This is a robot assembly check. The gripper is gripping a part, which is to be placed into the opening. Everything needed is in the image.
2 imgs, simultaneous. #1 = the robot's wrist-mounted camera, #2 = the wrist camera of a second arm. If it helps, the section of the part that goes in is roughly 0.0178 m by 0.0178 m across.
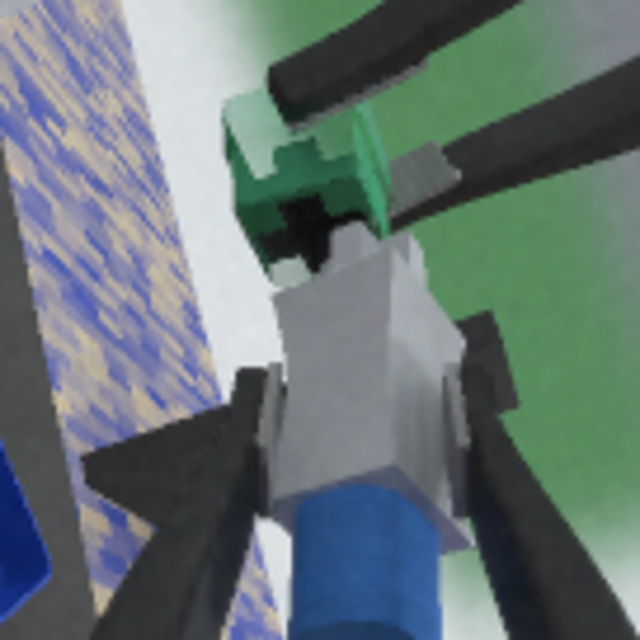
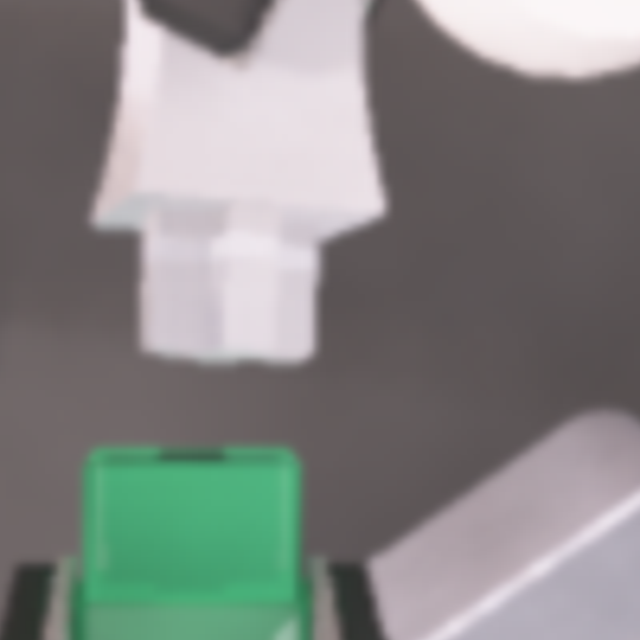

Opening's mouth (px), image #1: (314, 236)
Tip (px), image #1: (371, 255)
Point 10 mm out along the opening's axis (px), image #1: (318, 277)
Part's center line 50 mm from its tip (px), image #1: (368, 499)
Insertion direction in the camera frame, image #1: [-0.08, -0.84, 0.53]
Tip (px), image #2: (225, 355)
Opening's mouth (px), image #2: (191, 455)
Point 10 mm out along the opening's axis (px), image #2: (191, 368)
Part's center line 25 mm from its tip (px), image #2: (235, 117)
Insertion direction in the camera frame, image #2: [0.00, 0.98, 0.19]
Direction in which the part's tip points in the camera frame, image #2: [-0.04, 0.99, 0.10]
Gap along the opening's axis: 12 mm
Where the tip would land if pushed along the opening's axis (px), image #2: (225, 462)
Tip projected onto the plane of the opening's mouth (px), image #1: (366, 208)

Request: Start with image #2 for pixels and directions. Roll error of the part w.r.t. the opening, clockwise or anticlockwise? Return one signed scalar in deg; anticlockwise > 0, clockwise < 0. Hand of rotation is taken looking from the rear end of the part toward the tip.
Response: +14

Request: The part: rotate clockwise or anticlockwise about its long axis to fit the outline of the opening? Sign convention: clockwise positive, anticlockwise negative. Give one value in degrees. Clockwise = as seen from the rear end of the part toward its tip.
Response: +14

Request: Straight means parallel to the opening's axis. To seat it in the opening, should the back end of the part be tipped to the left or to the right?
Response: left

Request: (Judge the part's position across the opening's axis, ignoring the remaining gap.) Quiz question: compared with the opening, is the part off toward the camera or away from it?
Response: Toward it

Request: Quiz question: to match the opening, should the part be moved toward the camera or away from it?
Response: Away from it

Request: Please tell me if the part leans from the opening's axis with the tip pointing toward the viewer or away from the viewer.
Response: Toward

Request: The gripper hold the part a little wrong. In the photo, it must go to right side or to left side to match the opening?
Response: Left side

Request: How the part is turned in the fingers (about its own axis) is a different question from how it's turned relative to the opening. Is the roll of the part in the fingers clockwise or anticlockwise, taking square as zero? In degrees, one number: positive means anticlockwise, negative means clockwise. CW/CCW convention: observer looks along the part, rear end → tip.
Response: +30

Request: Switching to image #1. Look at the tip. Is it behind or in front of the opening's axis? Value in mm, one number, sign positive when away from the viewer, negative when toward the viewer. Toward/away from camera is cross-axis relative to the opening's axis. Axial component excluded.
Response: -6

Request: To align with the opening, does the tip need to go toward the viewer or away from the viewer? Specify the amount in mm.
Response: Away, 6 mm

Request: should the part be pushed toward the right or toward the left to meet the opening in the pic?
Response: toward the left

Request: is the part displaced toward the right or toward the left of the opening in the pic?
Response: toward the right
